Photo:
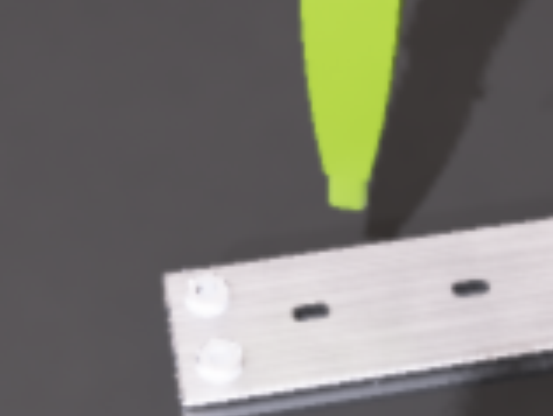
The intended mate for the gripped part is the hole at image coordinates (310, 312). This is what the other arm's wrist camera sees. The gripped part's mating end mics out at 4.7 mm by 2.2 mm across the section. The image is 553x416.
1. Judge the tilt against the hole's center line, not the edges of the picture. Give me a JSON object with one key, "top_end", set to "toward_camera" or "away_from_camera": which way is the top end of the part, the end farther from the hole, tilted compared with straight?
{"top_end": "away_from_camera"}
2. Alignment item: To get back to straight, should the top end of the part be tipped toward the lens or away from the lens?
The top end should be tipped 10° toward the lens.
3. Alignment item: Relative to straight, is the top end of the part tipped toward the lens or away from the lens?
The top end is tipped 10° away from the lens.
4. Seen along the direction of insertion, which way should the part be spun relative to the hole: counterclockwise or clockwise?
It should be spun counterclockwise.
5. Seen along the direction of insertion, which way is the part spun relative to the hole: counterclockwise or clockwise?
It's spun clockwise.
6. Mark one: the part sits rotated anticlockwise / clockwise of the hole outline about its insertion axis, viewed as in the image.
clockwise
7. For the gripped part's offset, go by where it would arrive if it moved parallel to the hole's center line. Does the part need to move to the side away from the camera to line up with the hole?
No
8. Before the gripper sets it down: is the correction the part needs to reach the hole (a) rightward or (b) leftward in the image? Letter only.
b
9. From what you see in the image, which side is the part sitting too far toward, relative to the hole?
The right
